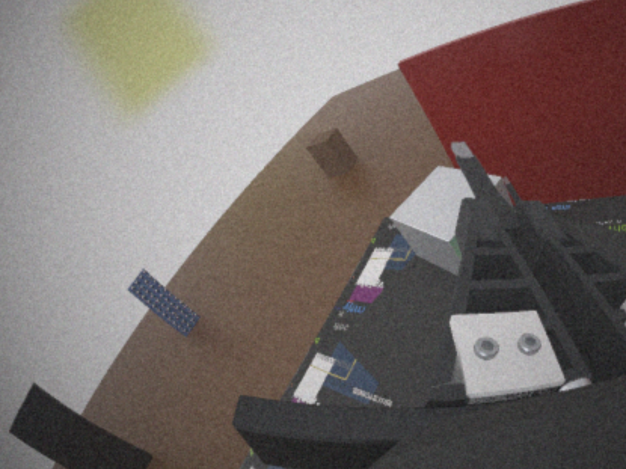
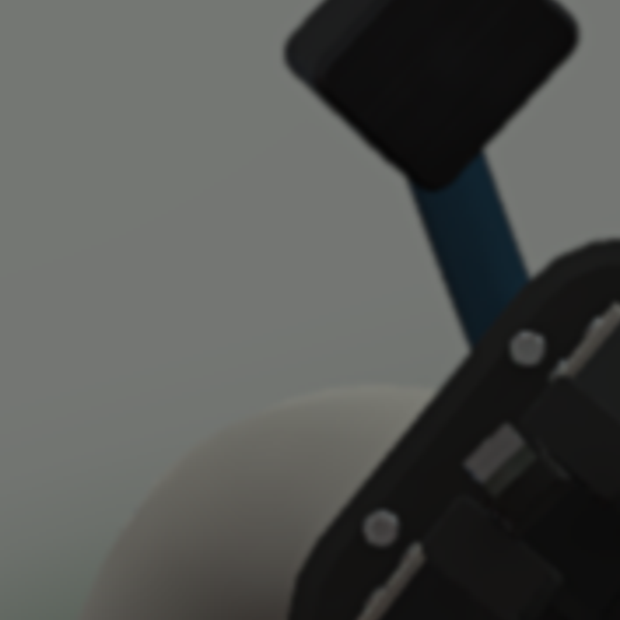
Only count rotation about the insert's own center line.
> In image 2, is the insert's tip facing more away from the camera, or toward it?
Toward
